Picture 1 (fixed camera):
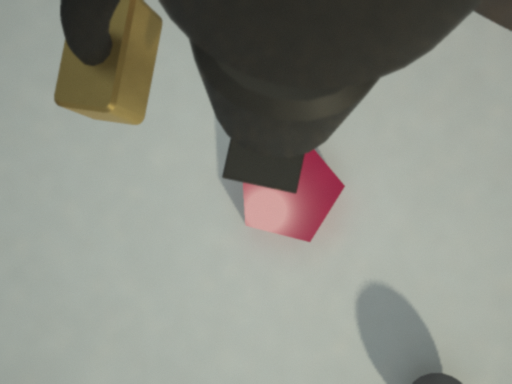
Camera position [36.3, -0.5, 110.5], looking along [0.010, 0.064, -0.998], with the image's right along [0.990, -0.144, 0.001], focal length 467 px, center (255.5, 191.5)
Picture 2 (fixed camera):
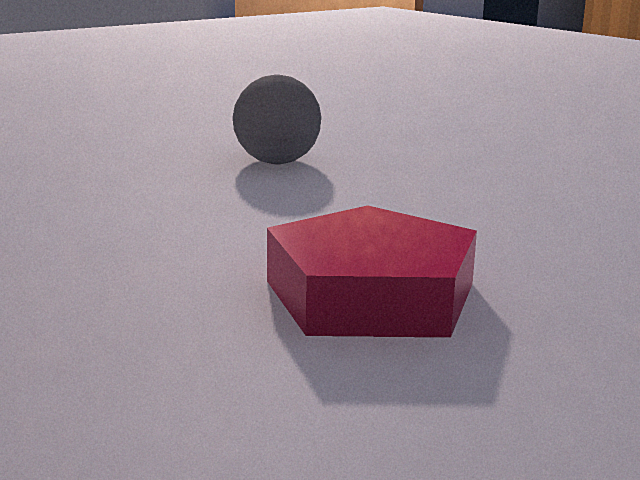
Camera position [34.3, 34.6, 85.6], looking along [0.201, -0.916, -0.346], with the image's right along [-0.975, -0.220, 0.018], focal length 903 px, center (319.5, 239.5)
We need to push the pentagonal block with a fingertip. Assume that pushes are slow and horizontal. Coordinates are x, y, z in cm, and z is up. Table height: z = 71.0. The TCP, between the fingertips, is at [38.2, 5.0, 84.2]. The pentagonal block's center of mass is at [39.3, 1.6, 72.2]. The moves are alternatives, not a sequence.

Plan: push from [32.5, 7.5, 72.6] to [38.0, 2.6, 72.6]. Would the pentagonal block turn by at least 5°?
No.

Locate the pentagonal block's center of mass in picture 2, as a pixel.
[373, 268]

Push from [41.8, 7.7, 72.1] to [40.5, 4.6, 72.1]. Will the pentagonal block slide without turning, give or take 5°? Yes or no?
Yes

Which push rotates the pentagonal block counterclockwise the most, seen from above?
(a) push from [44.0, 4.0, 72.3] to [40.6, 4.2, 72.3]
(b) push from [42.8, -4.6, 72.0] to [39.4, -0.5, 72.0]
(a)
